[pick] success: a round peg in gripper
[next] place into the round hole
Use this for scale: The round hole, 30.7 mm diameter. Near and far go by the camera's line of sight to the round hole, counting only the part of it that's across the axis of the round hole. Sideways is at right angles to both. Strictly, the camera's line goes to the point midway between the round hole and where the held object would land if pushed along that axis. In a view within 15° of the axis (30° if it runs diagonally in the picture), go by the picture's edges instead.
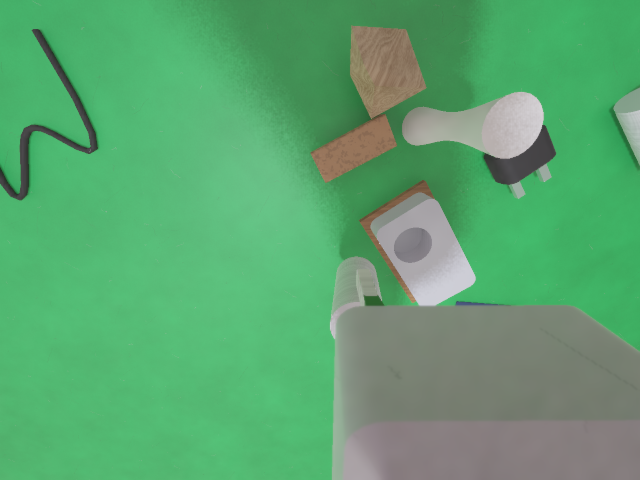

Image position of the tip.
(356, 275)

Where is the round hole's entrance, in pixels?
(413, 245)

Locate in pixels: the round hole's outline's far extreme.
(420, 259)

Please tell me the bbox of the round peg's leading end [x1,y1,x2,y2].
[336, 256, 376, 292]

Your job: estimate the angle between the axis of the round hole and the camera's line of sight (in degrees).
33

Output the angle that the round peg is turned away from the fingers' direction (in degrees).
9

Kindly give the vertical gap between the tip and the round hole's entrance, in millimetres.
12.4

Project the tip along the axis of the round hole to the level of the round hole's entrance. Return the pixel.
(353, 267)

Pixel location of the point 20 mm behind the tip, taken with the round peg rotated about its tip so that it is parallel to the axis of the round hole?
(361, 290)

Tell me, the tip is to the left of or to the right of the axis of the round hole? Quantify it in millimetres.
48.9 mm left

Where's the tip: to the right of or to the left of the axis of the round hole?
Left

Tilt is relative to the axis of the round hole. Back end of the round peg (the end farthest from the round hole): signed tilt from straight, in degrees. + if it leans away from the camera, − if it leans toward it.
-10°

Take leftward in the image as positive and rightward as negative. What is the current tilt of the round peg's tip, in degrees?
-5°

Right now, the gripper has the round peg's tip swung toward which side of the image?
Right
